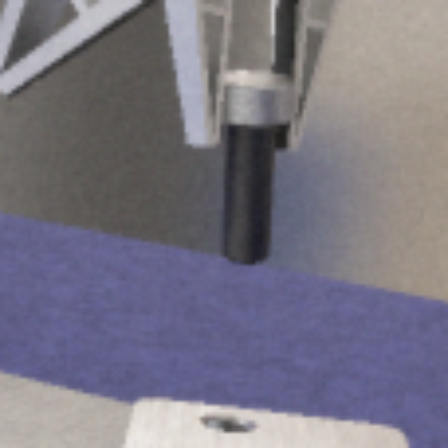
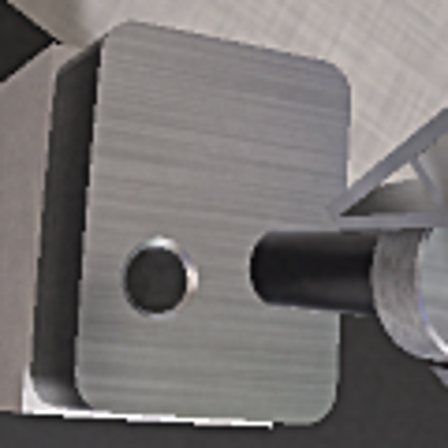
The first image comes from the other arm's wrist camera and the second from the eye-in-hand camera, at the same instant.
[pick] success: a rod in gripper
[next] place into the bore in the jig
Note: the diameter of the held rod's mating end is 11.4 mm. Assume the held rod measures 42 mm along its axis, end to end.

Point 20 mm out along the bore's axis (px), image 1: (238, 345)
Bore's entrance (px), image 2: (160, 279)
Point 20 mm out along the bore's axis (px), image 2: (208, 270)
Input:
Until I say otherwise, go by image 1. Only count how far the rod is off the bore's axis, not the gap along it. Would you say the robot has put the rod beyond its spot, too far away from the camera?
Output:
No
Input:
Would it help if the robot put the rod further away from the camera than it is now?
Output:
Yes
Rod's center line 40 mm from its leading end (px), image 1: (252, 88)
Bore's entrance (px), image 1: (228, 423)
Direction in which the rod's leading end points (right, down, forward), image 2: [-0.65, -0.02, 0.76]
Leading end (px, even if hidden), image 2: (277, 267)
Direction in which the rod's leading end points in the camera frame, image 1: [-0.05, 0.92, 0.40]
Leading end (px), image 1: (245, 258)
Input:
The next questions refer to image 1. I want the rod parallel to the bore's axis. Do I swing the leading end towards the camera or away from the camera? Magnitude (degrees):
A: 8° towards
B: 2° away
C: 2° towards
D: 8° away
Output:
A
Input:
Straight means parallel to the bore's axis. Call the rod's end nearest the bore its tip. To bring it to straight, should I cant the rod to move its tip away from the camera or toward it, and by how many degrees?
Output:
Tip toward the camera, 8°
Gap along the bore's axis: 41.7 mm
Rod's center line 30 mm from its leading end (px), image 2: (415, 273)
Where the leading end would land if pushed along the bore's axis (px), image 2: (165, 286)
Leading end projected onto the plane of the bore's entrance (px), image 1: (224, 424)
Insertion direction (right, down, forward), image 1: [-0.13, 0.95, 0.27]
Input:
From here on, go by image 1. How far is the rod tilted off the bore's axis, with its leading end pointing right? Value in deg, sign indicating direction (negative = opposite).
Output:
5
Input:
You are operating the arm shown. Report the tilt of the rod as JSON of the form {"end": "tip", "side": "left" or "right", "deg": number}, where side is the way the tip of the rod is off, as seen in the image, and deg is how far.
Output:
{"end": "tip", "side": "right", "deg": 5}
